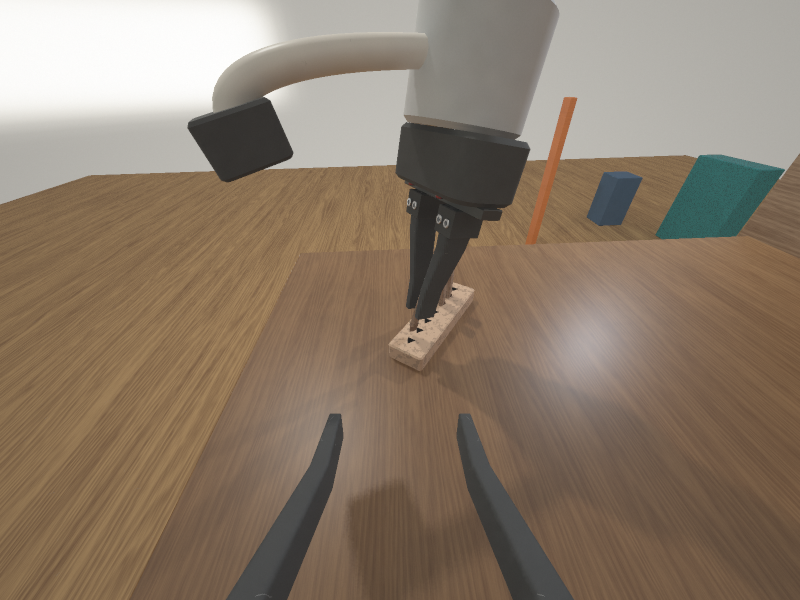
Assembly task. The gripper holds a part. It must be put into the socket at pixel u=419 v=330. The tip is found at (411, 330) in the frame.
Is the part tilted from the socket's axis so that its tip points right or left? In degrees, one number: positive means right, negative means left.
-13
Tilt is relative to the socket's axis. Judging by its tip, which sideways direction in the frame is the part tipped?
Left
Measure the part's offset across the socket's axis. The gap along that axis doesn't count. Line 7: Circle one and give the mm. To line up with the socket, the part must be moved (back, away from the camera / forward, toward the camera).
Back, away from the camera, 6 mm
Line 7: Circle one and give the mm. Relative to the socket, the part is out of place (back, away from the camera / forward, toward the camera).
Forward, toward the camera, 6 mm
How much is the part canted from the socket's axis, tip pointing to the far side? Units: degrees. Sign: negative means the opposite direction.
9
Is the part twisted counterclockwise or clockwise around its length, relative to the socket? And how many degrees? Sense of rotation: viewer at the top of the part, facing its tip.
Can't tell exactly from this view: somewhere between 46° clockwise and 1° clockwise. I'd look again from closer, or from another side.
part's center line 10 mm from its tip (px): (413, 323)
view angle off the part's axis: 39°
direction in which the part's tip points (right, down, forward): [-0.20, 0.67, 0.72]
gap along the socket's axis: 5 mm
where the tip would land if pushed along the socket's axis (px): (411, 334)
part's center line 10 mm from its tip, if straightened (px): (411, 322)
